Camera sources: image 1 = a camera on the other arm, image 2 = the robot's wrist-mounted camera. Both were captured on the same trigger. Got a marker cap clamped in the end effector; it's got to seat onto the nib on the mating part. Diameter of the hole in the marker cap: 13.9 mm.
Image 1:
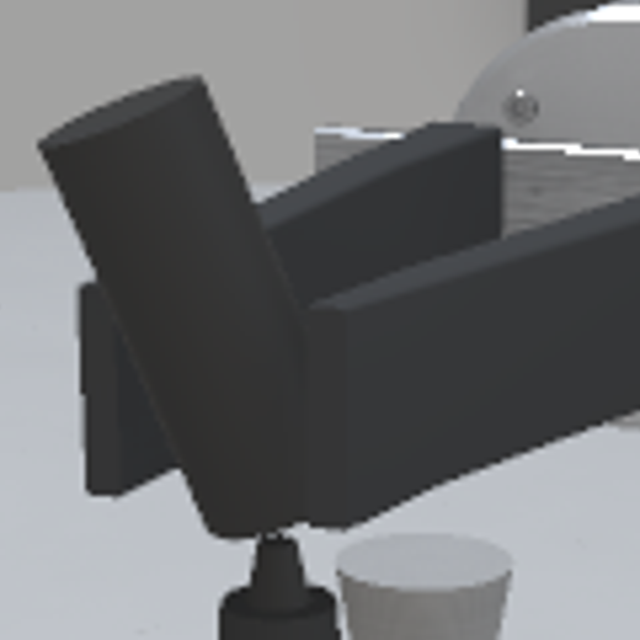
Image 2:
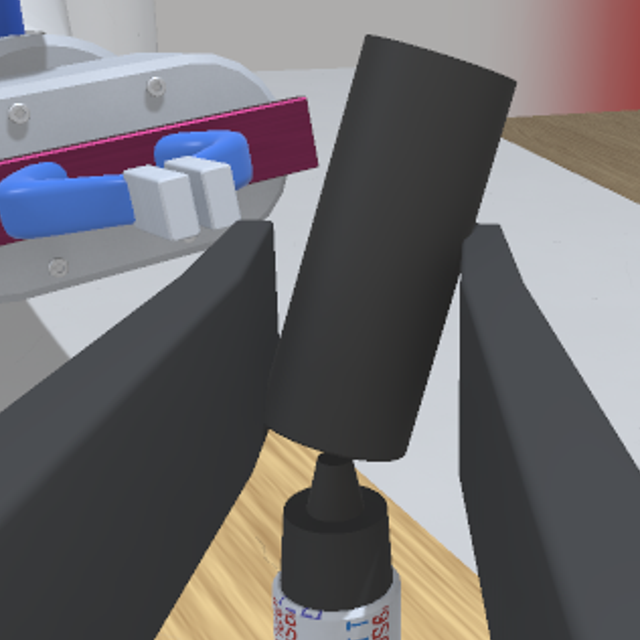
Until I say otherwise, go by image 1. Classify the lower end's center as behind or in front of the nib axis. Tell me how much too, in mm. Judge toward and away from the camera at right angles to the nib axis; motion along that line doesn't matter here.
1.6 mm behind

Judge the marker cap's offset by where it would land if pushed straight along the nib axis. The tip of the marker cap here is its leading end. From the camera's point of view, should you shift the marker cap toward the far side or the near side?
The near side

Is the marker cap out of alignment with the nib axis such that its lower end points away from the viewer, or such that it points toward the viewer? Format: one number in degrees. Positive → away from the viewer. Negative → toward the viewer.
4

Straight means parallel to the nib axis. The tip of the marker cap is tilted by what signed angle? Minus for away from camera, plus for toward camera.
-4°

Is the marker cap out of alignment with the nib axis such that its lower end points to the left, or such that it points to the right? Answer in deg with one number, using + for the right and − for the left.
19

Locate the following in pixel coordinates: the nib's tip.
(277, 540)

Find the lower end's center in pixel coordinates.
(284, 500)

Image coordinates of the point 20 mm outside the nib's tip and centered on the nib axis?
(271, 346)

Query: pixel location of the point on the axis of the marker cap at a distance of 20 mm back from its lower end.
(210, 322)

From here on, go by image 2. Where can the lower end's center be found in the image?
(332, 434)

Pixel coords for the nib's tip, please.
(334, 457)

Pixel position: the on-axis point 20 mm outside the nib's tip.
(332, 291)

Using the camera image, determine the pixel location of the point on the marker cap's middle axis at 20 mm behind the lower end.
(382, 262)

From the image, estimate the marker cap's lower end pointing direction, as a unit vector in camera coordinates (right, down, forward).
[-0.29, 0.95, 0.13]

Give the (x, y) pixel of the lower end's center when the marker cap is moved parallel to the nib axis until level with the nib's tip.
(333, 464)

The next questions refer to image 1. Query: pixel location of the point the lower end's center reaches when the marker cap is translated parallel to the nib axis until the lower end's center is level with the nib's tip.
(285, 535)
